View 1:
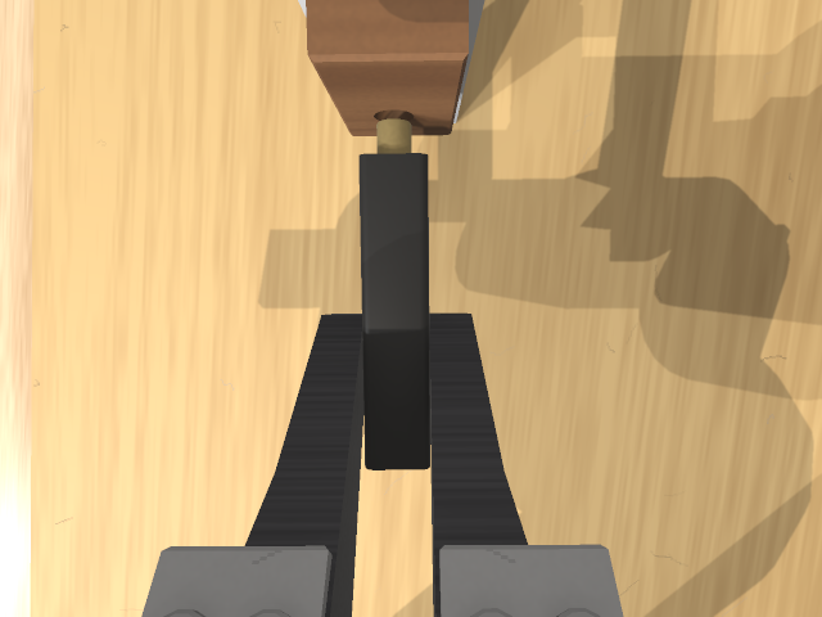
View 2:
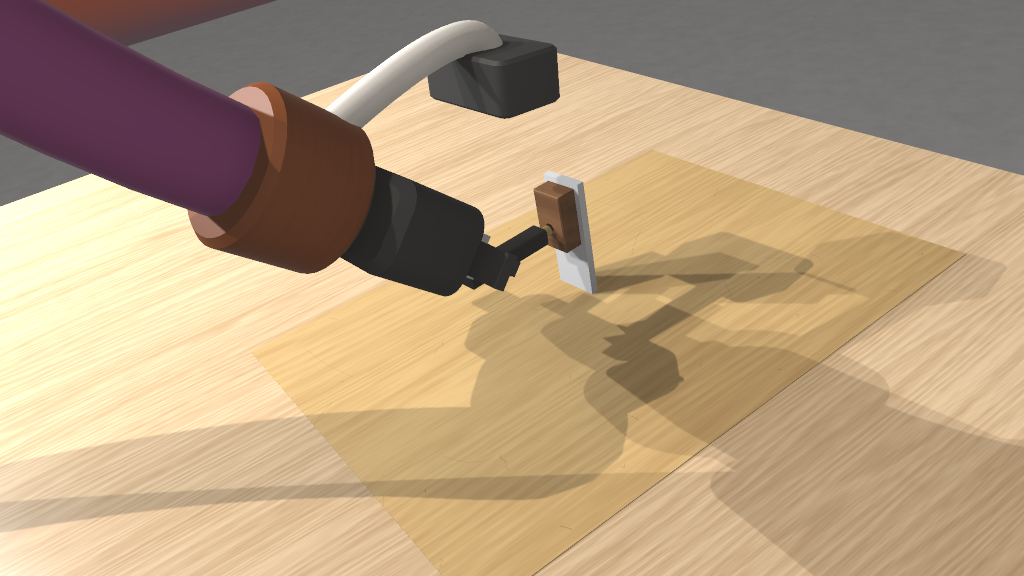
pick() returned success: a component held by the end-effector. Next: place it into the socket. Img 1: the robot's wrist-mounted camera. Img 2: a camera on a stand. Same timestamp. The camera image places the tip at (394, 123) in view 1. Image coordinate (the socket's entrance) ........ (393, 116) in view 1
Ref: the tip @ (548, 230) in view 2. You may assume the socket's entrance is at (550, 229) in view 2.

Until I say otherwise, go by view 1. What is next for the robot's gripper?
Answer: It's lined up and straight, so guide it straight in.
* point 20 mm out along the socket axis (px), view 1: (395, 248)
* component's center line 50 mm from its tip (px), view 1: (398, 441)
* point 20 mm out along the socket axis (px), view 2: (520, 247)
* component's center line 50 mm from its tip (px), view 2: (471, 276)
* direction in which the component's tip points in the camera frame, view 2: [0.74, -0.47, 0.49]
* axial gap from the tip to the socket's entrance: 1 mm
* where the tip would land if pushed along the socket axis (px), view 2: (550, 229)
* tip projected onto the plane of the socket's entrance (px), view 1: (393, 116)
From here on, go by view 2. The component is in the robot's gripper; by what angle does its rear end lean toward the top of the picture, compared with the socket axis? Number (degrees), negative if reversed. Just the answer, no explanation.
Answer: 0
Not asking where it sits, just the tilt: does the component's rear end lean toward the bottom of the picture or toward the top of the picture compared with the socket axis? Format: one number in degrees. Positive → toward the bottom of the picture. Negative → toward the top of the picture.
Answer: 0
